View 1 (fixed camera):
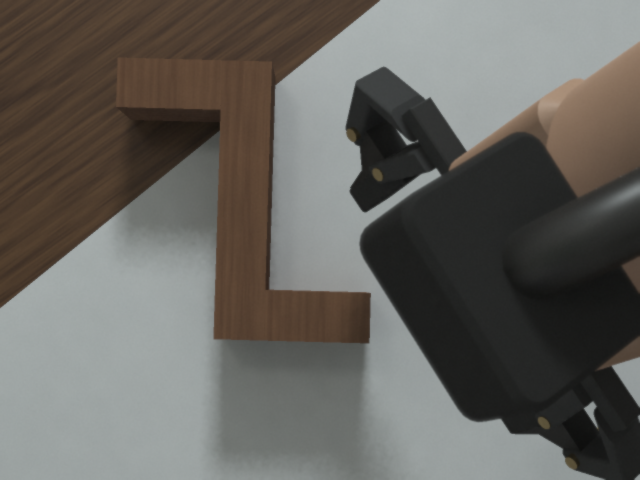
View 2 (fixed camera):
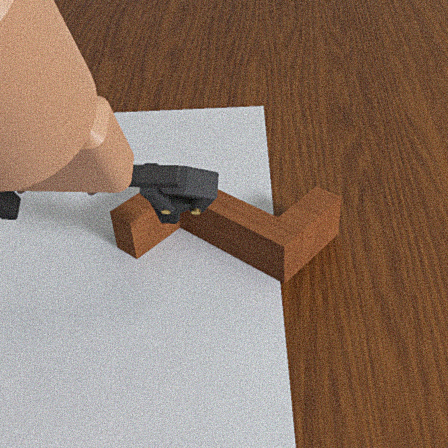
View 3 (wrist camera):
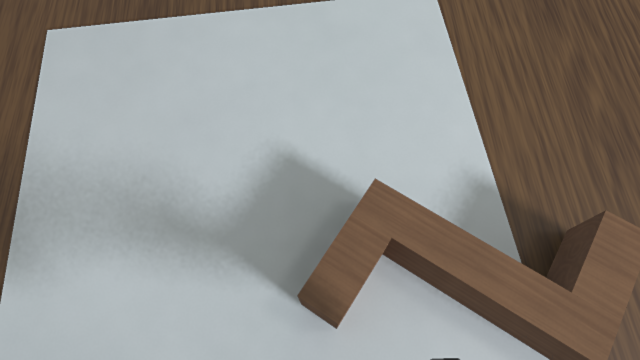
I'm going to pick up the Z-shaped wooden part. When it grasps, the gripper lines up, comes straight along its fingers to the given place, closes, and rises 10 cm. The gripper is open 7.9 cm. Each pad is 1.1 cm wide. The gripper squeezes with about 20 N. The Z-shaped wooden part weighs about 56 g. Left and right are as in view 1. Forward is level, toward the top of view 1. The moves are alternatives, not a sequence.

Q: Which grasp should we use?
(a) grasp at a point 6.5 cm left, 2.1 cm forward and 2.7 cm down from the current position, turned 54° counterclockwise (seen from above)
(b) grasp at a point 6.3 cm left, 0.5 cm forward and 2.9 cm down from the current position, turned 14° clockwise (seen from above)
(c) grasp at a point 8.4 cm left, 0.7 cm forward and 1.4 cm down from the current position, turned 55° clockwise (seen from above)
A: (a)

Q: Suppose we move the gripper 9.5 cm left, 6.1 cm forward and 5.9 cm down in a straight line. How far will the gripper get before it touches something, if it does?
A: About 4.6 cm

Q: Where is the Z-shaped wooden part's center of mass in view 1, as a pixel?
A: (245, 202)

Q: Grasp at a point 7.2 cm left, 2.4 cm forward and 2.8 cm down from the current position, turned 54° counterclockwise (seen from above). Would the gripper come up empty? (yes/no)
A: no

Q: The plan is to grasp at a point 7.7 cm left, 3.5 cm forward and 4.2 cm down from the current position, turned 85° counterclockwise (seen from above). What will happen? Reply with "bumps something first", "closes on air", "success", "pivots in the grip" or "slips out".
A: success

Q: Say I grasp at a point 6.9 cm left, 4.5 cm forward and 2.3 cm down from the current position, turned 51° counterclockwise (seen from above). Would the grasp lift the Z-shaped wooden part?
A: Yes.

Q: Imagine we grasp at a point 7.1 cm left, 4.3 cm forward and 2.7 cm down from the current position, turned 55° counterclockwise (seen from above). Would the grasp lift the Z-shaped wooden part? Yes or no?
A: Yes

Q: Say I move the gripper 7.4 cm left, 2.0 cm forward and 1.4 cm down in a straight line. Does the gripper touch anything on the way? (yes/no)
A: no

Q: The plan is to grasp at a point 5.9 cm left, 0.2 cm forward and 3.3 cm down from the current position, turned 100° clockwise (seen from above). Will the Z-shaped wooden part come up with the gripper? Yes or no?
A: Yes

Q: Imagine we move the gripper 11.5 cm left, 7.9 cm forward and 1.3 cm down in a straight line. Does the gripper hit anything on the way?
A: No
